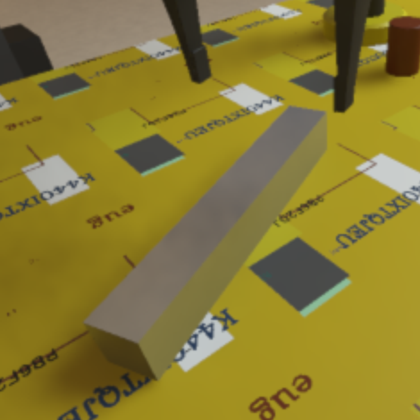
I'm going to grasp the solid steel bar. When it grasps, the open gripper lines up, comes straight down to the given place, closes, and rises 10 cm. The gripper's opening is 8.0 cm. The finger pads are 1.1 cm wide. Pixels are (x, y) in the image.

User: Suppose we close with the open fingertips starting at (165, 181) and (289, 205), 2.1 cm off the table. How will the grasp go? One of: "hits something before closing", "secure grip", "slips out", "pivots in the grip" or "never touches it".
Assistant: secure grip
